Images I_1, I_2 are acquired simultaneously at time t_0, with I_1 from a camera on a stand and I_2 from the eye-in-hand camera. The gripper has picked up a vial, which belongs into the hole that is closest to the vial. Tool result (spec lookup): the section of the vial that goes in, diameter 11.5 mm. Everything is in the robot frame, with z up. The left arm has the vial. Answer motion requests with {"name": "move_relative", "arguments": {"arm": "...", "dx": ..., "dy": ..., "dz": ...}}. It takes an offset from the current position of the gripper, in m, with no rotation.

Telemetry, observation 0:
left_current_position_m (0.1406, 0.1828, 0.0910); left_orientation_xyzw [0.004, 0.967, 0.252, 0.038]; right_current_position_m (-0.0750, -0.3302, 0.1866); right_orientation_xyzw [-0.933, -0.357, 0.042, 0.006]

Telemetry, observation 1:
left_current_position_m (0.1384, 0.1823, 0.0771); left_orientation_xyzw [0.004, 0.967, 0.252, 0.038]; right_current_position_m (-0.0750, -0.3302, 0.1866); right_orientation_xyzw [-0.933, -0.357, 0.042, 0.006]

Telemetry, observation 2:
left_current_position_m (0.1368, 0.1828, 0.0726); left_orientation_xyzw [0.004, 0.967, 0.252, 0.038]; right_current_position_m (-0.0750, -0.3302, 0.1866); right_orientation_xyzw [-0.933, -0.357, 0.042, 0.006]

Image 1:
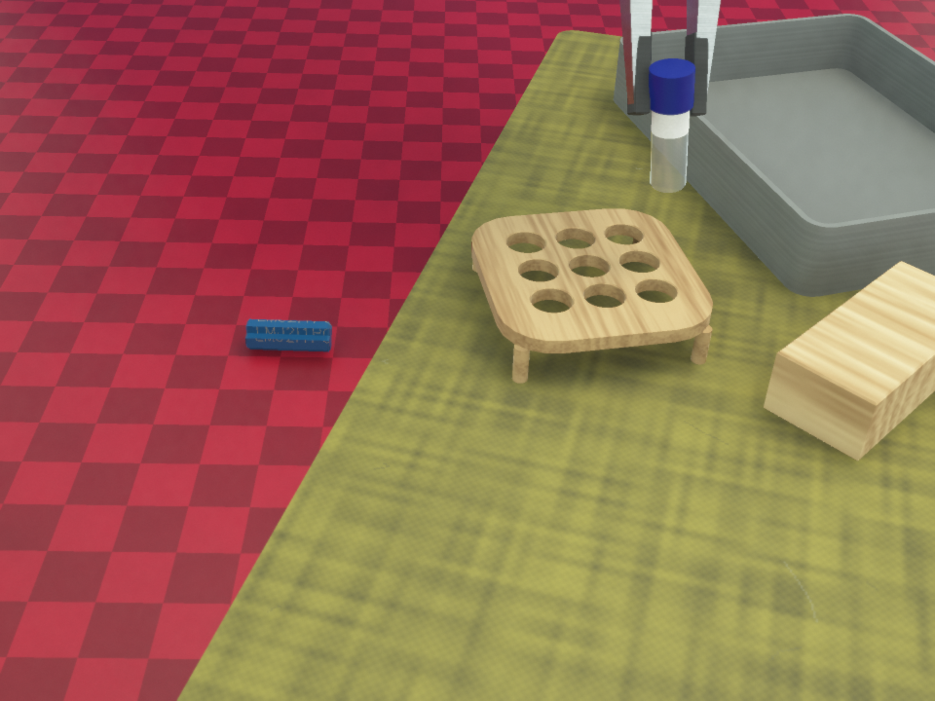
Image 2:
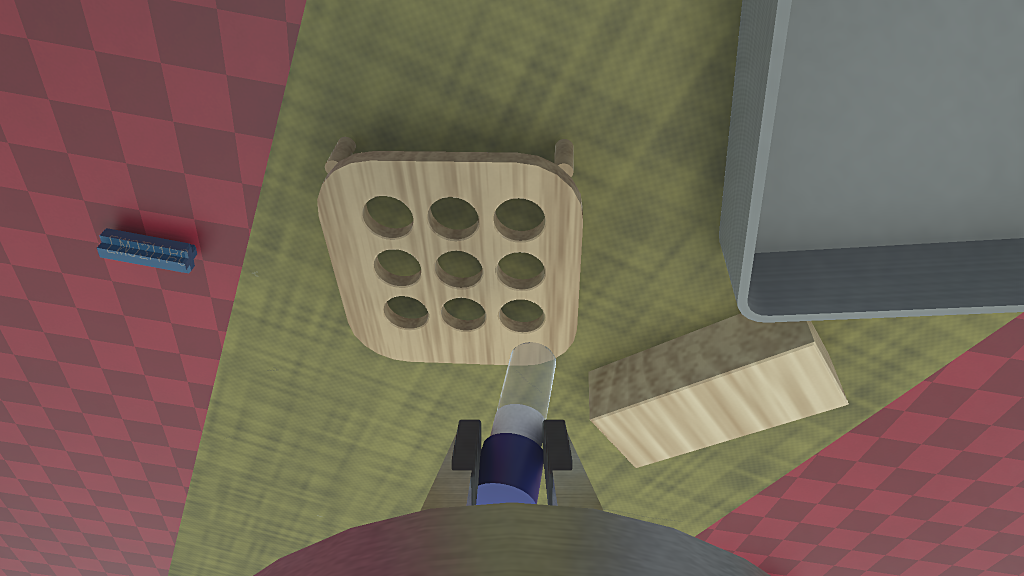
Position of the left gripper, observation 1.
(0.1384, 0.1823, 0.0771)

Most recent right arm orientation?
[-0.933, -0.357, 0.042, 0.006]

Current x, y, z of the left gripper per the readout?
(0.1368, 0.1828, 0.0726)

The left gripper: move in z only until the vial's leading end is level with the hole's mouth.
{"name": "move_relative", "arguments": {"arm": "left", "dx": 0.0000, "dy": 0.0000, "dz": -0.0303}}

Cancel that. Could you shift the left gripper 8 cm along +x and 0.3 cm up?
{"name": "move_relative", "arguments": {"arm": "left", "dx": 0.0800, "dy": 0.0000, "dz": 0.0030}}
